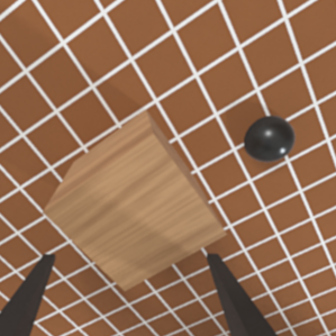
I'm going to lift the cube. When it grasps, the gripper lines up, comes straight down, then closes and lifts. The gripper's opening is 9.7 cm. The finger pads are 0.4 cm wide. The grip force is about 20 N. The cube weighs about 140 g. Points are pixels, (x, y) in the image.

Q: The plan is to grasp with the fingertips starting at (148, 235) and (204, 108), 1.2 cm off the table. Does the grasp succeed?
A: No
